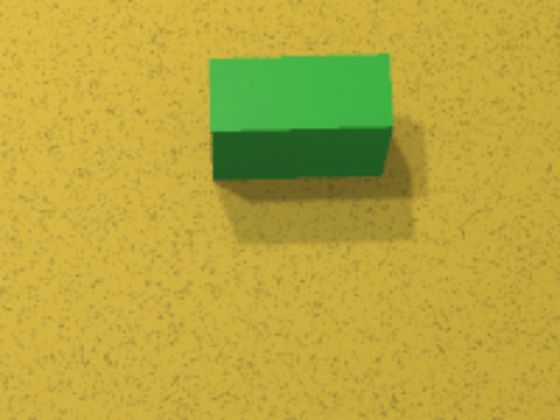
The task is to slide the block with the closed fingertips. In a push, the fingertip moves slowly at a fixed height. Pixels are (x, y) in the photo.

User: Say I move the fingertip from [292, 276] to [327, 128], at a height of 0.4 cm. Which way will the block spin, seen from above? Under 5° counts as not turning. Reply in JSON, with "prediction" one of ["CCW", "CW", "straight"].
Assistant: {"prediction": "CCW"}
